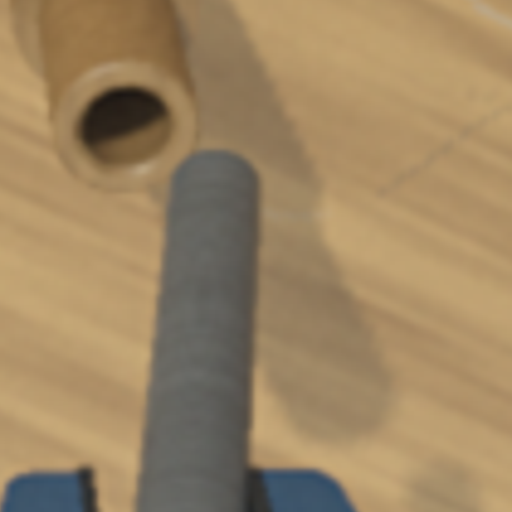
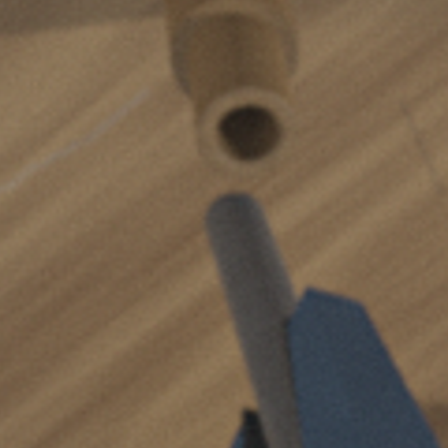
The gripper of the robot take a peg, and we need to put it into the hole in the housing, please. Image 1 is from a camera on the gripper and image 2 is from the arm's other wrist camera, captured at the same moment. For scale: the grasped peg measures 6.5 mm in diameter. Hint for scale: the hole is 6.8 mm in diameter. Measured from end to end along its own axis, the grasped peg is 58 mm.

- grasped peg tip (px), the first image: (215, 189)
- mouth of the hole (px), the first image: (126, 130)
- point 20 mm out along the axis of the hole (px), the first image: (152, 268)
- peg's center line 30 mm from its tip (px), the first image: (197, 424)
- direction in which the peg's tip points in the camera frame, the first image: [0.15, -0.50, 0.85]
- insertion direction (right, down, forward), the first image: [0.00, -0.51, 0.86]
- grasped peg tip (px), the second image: (234, 220)
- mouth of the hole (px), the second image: (248, 136)
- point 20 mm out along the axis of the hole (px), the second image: (264, 234)
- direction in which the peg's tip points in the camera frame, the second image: [-0.06, -0.38, 0.92]
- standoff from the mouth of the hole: 8.9 mm
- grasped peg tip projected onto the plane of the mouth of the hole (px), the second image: (228, 178)
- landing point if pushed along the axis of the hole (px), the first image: (200, 131)
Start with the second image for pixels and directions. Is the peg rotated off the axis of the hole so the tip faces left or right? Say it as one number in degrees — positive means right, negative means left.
-4
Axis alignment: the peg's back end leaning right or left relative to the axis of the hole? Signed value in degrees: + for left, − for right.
-4
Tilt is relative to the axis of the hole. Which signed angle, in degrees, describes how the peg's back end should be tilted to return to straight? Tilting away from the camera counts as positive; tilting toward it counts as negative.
+7°
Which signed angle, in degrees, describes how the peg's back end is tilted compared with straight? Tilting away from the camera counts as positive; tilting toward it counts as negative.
-7°
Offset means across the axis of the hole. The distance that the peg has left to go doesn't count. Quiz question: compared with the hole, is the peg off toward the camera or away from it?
Away from it
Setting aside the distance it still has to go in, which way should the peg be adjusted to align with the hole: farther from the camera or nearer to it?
Nearer
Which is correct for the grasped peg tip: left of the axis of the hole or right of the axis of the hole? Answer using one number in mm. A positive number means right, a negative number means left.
-2.7
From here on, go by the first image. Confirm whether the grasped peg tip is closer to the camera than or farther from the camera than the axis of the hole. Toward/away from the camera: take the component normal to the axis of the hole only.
farther
